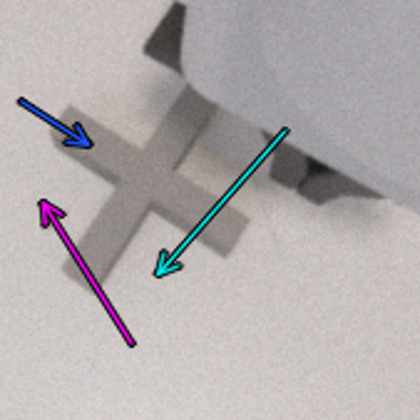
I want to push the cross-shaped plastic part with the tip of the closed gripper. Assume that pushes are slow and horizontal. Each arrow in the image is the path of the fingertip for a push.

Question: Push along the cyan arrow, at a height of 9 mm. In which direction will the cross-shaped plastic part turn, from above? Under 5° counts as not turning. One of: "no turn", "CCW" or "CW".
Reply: CW
